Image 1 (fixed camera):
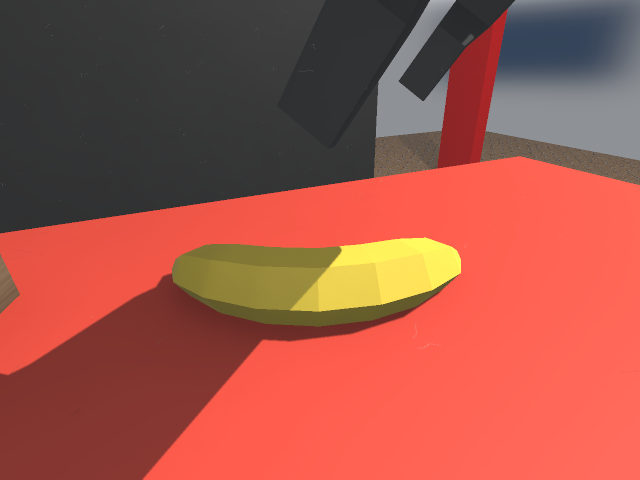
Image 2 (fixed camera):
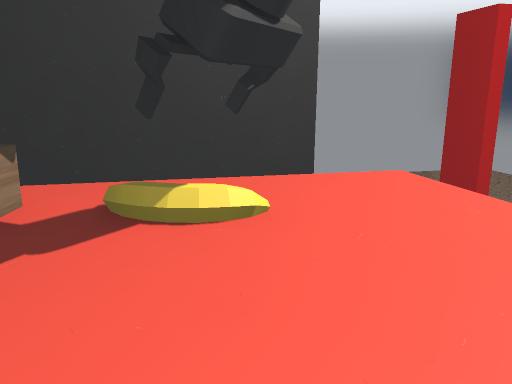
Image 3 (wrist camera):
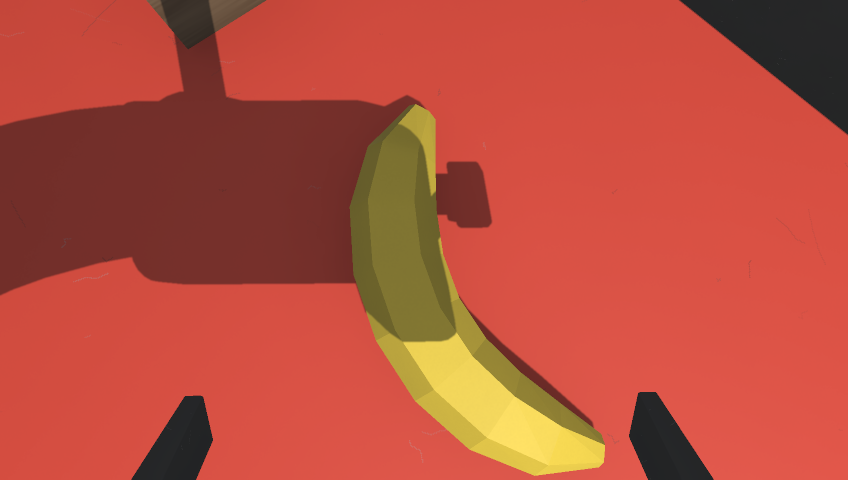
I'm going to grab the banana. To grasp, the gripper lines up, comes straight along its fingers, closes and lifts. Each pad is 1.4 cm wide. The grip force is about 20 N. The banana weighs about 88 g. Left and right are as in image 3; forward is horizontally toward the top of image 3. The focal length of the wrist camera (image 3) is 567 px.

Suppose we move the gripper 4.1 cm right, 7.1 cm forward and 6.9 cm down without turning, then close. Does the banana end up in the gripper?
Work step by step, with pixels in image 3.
Open fingertips: (401, 187) and (663, 185)
Their height above the table: 2.1 cm
Way in: a finger hits the banana at (398, 219).
Answer: No.
